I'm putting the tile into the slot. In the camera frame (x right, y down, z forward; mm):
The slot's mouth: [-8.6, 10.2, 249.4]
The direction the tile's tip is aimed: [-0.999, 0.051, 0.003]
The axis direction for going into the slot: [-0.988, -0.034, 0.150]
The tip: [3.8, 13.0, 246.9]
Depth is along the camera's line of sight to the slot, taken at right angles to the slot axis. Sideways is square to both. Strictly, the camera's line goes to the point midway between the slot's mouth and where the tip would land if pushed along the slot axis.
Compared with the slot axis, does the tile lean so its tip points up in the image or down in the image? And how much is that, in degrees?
5 degrees down
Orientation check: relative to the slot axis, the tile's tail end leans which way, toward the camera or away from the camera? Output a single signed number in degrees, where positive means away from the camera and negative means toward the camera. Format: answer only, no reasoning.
8
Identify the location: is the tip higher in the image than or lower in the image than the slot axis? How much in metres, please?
0.0024 m lower
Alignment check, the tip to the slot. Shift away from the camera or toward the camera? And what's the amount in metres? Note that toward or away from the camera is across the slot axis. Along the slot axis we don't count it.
0.0004 m away
